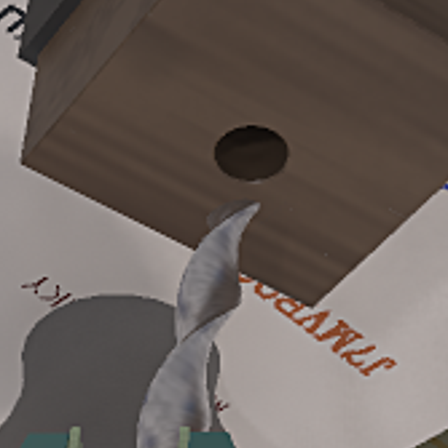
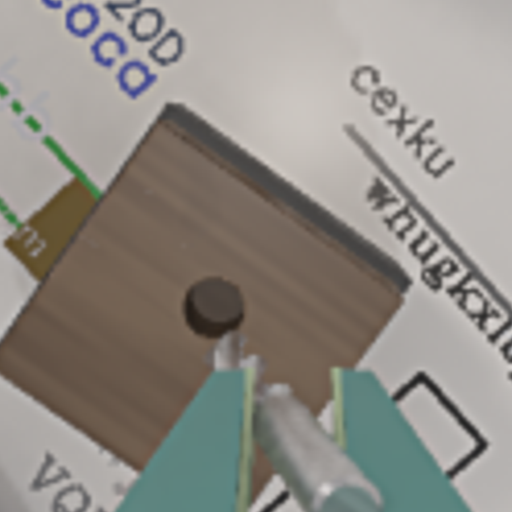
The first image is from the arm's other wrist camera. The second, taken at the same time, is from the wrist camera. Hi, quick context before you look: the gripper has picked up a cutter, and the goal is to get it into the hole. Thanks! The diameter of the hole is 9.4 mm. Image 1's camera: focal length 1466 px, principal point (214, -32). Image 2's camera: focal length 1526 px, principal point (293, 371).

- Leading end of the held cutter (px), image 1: (233, 212)
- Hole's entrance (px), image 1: (251, 155)
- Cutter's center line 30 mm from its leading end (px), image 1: (177, 410)
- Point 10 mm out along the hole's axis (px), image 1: (252, 210)
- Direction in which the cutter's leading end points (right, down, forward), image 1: [0.19, -0.52, 0.83]
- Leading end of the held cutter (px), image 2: (224, 348)
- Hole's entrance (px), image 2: (213, 308)
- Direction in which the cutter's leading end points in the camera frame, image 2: [-0.19, -0.21, 0.96]
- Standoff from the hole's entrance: 14.4 mm
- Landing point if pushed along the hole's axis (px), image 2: (228, 335)
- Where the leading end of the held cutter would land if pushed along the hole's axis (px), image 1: (232, 131)
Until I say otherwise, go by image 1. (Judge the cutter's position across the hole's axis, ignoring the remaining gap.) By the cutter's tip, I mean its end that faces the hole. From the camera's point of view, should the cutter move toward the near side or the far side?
Toward the far side.
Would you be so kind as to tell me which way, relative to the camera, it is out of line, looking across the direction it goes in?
Toward the camera
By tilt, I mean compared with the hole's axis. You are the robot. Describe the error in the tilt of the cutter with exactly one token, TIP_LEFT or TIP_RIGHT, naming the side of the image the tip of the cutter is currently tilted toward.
TIP_RIGHT
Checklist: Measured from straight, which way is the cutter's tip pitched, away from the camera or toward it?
The tip is pitched 3° away from the camera.
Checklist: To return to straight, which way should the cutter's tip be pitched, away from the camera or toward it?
The tip should be pitched 3° toward the camera.
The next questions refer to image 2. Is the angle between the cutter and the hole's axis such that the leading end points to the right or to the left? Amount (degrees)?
Left, 11°
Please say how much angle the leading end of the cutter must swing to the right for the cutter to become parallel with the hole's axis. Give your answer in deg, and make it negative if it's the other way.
11
